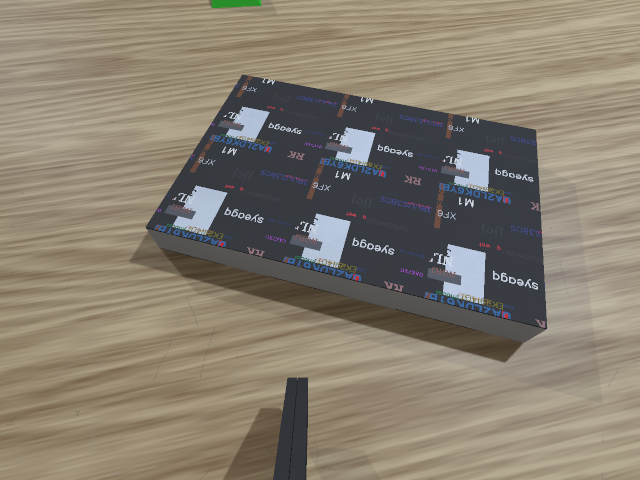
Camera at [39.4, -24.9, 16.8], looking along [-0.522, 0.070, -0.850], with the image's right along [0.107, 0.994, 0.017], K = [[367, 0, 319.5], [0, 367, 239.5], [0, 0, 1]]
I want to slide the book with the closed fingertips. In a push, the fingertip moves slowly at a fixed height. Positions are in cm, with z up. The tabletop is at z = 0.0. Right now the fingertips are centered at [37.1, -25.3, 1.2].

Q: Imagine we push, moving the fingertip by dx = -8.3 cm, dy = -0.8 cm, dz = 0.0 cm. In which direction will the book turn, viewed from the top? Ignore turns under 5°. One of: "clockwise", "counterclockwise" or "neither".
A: clockwise

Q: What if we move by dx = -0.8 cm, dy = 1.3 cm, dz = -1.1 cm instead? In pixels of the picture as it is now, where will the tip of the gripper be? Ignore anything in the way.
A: [328, 382]

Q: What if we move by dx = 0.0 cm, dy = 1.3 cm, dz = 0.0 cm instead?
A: [330, 397]

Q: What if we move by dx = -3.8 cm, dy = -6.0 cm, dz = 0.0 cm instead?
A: [153, 323]

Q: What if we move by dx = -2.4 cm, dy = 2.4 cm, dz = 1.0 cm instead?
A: [351, 327]
